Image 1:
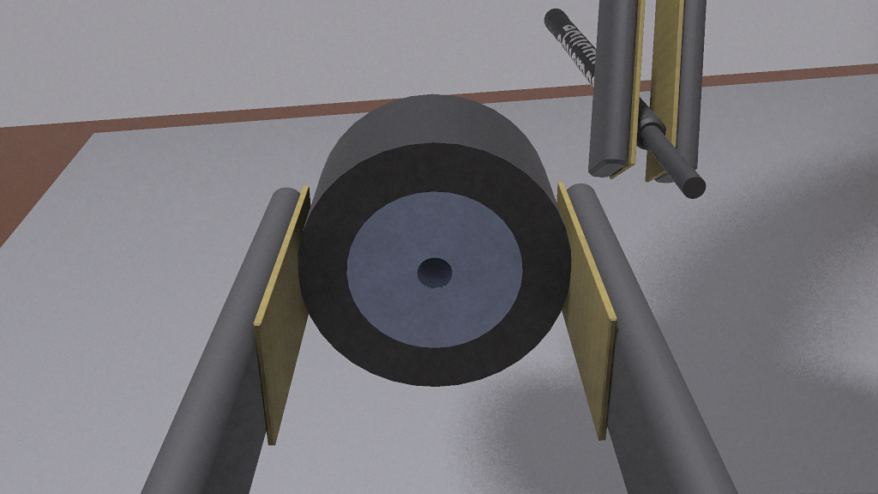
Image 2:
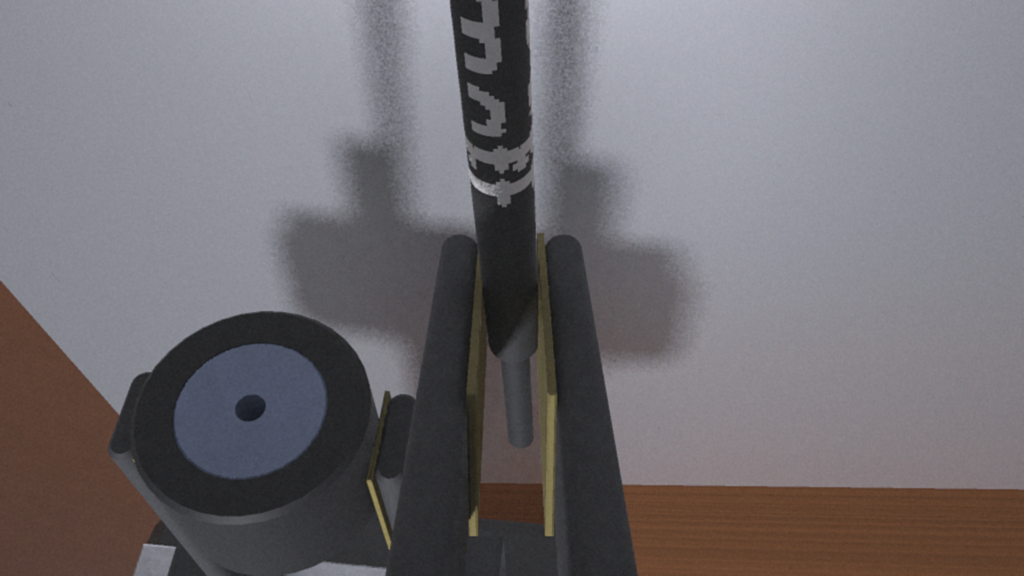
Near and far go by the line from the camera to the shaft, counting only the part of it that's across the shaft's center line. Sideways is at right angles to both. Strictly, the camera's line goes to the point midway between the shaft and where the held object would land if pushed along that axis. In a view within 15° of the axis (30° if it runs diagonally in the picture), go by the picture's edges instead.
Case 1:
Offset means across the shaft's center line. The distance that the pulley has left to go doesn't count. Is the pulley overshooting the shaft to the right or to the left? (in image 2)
left
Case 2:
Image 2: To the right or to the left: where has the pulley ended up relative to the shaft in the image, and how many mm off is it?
To the left, 33.3 mm
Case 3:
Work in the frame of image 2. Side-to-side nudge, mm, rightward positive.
33.3 mm
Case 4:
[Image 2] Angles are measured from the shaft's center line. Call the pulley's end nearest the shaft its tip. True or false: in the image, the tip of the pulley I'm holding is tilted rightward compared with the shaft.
True
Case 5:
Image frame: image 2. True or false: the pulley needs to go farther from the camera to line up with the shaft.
False
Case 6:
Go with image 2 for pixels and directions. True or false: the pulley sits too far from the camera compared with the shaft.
True
